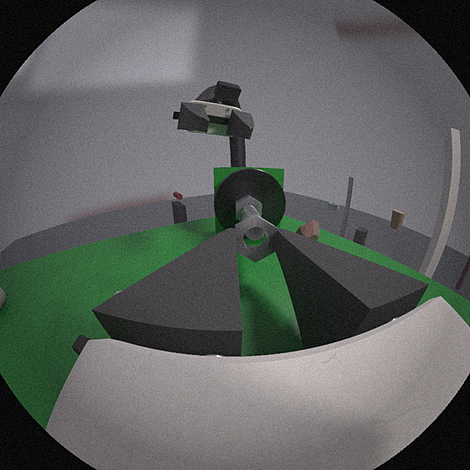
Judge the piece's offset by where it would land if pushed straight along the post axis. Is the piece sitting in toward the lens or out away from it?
out
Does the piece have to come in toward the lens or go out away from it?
in
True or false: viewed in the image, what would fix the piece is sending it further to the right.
True
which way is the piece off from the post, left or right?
left
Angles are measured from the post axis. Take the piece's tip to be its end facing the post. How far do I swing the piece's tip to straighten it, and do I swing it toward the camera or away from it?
11°, toward the camera
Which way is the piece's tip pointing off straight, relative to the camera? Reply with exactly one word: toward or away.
away
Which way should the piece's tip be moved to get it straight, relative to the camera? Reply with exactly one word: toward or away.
toward
